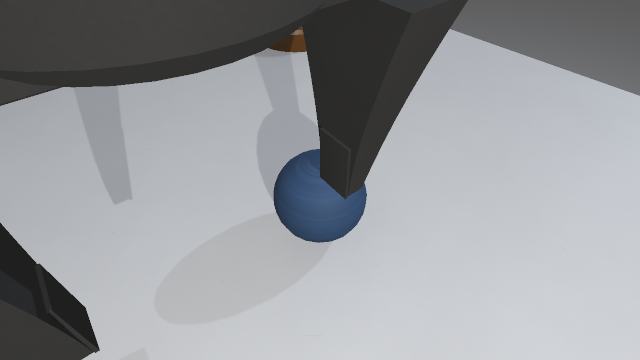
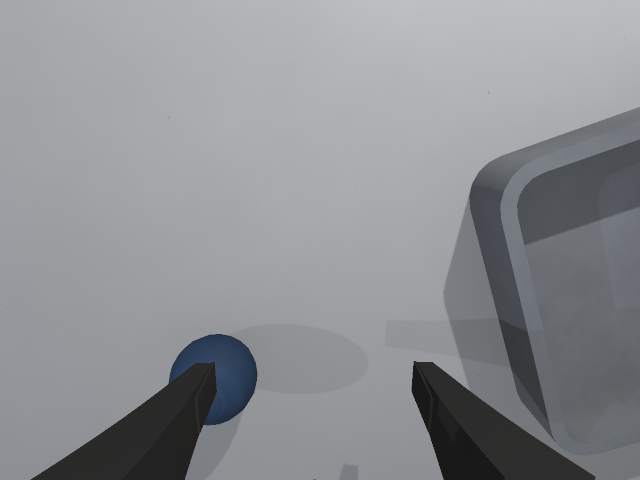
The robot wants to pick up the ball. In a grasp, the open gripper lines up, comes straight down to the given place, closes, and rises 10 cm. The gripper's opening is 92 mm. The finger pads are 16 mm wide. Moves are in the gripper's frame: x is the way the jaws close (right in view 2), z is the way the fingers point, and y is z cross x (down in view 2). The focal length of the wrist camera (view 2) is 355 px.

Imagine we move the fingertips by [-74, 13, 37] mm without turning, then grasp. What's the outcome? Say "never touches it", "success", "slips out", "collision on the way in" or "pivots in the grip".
success

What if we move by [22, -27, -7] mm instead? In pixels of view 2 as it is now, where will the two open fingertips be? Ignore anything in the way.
[258, 331] and [471, 330]

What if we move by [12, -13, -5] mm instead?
[238, 357] and [444, 357]
